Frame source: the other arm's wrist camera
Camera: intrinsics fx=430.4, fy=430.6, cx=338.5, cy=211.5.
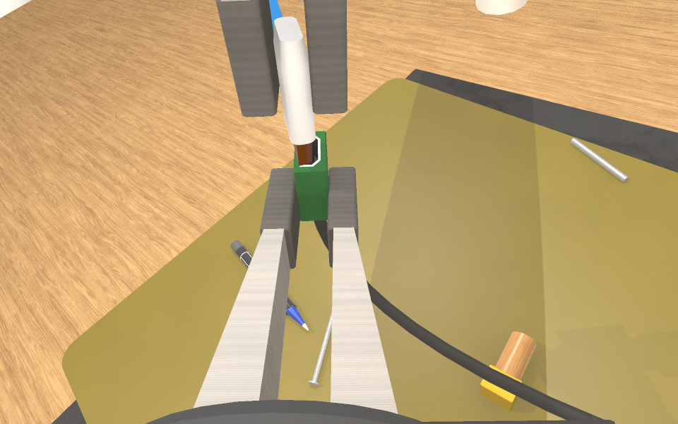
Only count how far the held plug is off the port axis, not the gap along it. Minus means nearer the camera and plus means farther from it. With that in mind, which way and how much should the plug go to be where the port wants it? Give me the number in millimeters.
+3.4 mm
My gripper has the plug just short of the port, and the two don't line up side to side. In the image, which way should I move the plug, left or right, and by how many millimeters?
Right, 2.6 mm
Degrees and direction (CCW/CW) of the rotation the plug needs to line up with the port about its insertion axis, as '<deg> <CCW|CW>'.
11.5 CW
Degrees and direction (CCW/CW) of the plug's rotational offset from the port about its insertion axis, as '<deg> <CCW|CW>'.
11.5 CCW
